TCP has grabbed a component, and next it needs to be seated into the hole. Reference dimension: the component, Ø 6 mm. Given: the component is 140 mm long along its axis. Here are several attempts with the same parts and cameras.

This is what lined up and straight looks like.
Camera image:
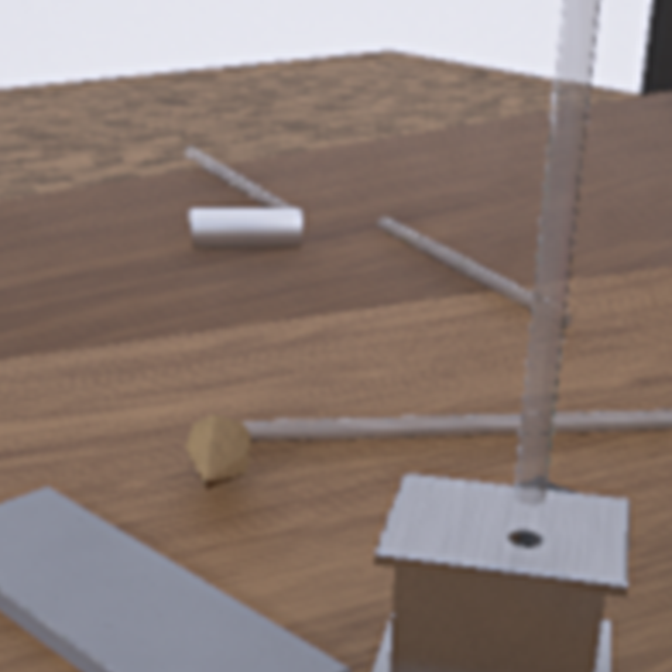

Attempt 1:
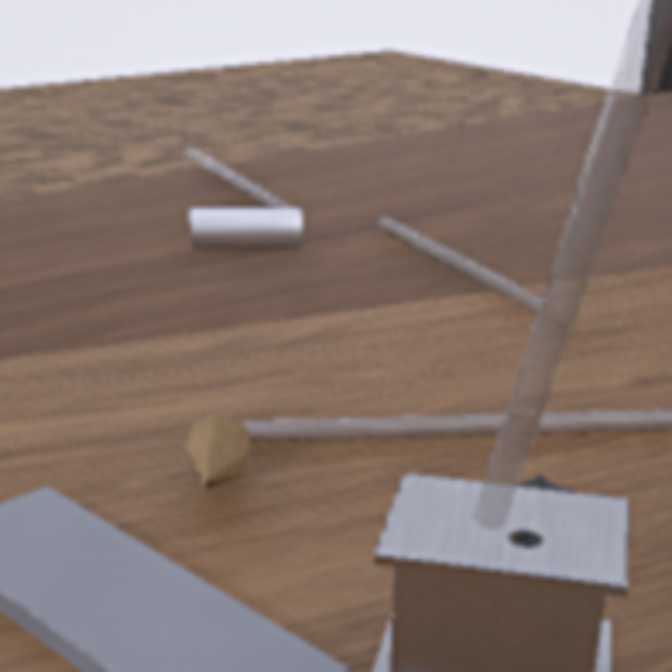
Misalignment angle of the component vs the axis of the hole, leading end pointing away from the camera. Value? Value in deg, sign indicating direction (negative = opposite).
13

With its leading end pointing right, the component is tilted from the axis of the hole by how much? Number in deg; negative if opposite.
-10

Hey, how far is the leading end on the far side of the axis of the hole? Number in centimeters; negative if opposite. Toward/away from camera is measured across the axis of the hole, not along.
-0.48

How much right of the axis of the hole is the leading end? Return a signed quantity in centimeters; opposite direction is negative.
-0.71
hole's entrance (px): [525, 538]
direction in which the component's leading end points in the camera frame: [-0.17, 0.74, 0.65]

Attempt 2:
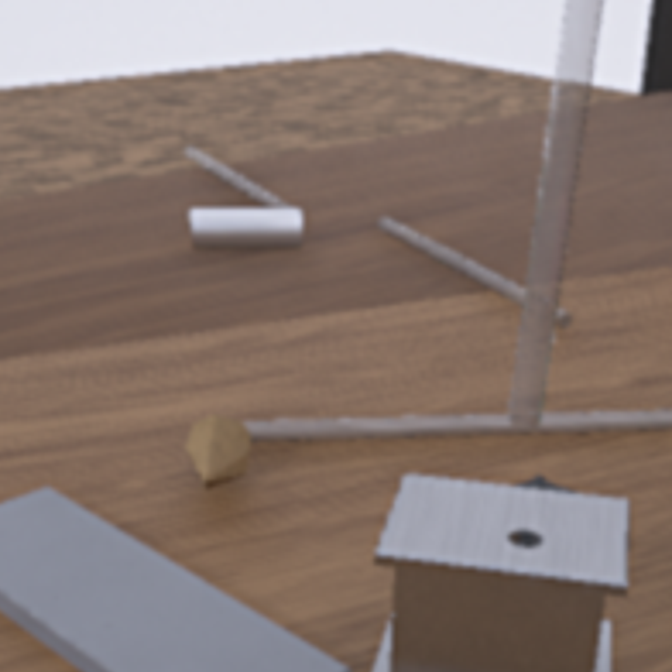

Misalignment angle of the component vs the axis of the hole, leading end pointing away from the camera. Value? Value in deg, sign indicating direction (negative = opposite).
0

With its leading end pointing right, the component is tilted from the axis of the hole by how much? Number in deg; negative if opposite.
-2

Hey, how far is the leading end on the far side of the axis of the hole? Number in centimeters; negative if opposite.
-0.15

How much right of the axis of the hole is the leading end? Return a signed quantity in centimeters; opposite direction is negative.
-0.25
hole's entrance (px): [525, 538]
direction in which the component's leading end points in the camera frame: [-0.07, 0.89, 0.45]

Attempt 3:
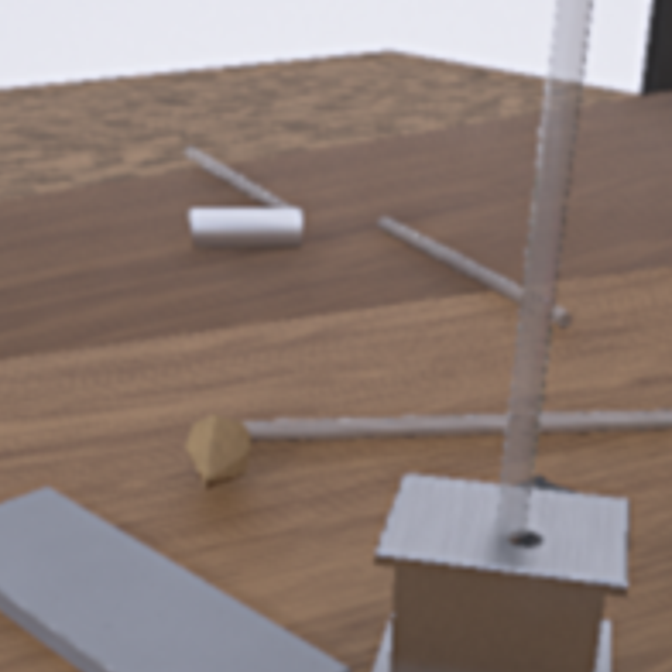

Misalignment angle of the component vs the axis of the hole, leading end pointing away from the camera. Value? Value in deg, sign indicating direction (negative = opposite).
-3

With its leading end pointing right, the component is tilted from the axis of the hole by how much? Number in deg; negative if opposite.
-1

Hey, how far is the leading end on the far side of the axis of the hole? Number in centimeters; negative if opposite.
0.13

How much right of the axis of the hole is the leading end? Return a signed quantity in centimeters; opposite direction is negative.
-0.30
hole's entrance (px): [525, 538]
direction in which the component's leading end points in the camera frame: [-0.06, 0.91, 0.40]

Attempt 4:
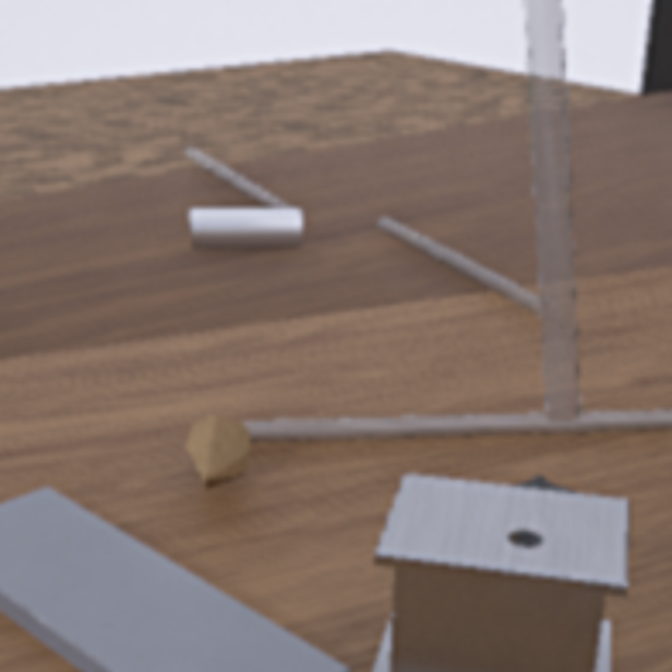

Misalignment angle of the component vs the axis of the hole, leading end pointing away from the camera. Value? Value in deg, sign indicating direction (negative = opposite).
-4

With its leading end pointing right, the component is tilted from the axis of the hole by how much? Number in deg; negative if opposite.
9

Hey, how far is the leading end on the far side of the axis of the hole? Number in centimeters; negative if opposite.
-0.81

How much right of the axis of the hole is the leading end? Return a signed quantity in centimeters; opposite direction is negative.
0.45
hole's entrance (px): [525, 538]
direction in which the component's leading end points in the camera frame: [0.10, 0.93, 0.36]

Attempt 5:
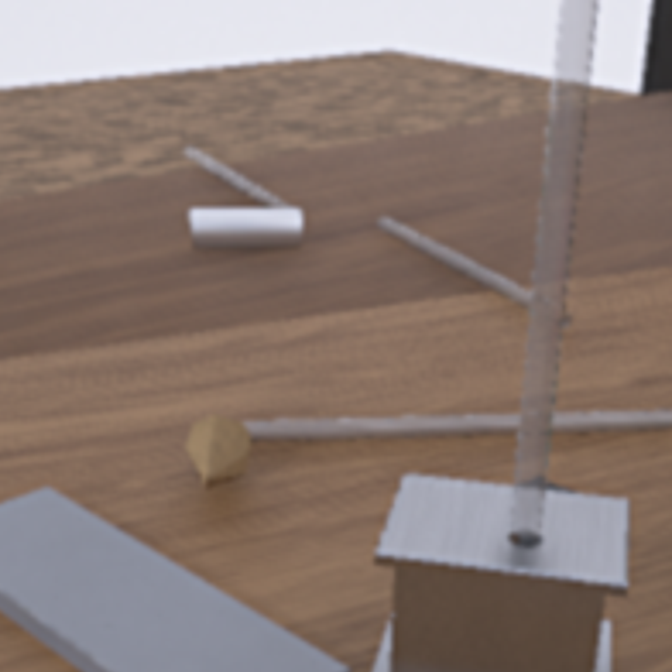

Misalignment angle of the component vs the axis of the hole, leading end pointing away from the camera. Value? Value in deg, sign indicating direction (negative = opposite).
0

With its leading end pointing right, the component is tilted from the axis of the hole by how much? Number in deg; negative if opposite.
0

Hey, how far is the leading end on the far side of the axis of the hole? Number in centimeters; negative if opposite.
-0.01

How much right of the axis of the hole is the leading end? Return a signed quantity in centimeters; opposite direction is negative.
-0.02
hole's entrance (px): [525, 538]
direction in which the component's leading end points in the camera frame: [-0.03, 0.90, 0.44]

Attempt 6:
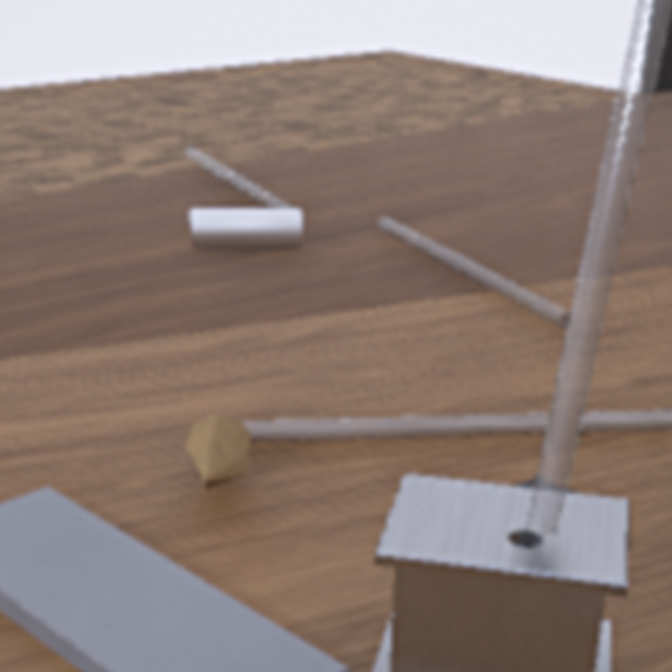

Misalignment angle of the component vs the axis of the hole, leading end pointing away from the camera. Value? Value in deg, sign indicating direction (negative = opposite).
-16

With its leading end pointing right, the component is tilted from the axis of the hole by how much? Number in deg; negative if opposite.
-6

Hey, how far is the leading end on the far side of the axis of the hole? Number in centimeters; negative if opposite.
-0.19

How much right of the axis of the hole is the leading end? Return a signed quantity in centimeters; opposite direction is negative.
0.28
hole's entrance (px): [525, 538]
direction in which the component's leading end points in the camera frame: [-0.18, 0.96, 0.20]

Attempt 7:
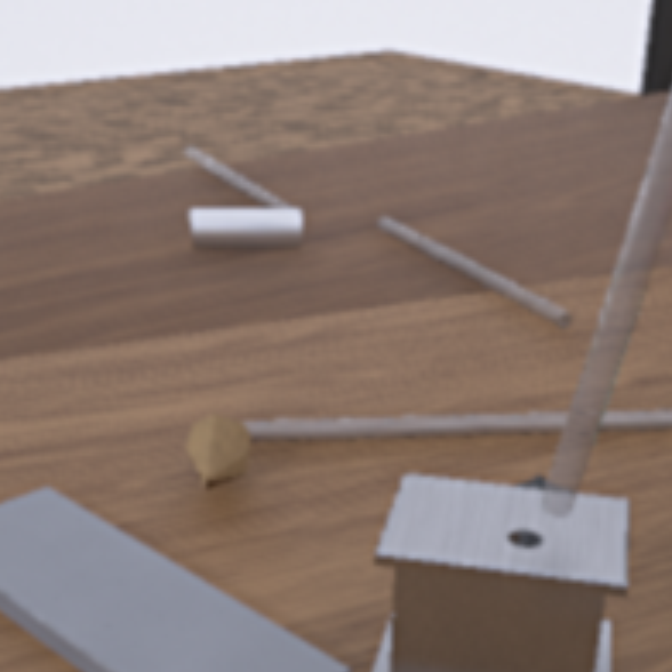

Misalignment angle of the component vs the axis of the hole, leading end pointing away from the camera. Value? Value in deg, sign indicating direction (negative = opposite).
1

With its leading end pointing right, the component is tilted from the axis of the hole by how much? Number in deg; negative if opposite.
-10

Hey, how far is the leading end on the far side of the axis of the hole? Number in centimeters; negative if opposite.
-0.07

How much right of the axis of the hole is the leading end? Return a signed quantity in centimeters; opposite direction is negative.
0.50
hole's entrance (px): [525, 538]
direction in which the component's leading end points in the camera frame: [-0.21, 0.86, 0.47]
